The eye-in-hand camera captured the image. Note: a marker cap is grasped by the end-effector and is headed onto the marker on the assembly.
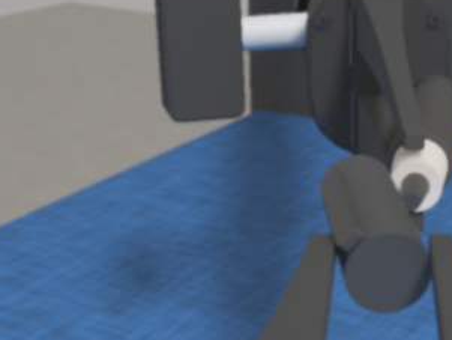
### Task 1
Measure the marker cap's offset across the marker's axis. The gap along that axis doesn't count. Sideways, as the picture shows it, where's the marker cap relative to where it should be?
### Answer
Too far left

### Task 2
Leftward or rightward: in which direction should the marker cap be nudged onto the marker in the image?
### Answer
Rightward

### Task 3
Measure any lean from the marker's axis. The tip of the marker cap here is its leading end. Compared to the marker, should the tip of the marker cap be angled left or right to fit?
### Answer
Right.

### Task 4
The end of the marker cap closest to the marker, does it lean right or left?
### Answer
It leans left.

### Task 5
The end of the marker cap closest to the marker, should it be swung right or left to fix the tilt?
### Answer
It should be swung right.
